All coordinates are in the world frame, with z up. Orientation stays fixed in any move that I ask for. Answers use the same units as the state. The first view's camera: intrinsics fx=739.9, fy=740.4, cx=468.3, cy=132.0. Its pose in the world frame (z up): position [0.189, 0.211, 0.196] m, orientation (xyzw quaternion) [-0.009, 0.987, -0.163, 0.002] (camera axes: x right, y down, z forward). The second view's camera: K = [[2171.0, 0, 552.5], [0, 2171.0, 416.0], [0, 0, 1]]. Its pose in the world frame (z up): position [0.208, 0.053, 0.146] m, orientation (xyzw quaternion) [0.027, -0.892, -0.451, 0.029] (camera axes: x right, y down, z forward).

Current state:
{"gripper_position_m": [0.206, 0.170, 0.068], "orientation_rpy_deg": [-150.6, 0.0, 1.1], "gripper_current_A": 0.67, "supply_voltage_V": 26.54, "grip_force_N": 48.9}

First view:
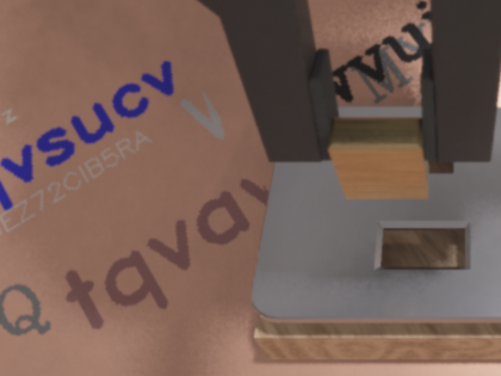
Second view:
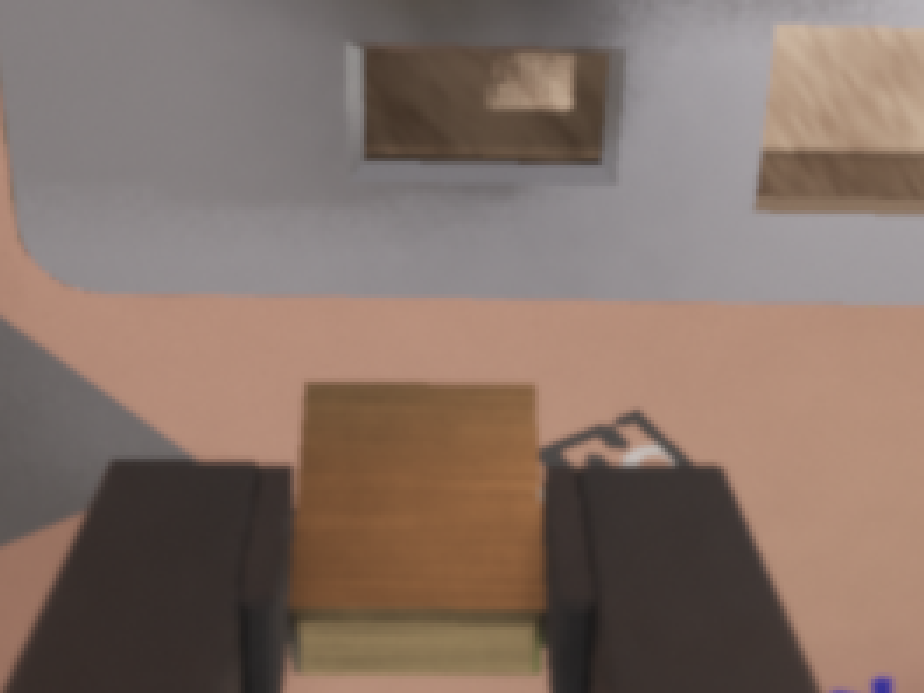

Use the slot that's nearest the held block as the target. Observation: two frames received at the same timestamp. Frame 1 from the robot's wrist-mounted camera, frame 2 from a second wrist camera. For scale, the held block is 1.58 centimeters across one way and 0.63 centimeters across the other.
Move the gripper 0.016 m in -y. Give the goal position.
[0.206, 0.154, 0.068]
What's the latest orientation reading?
[-150.6, 0.0, 1.1]
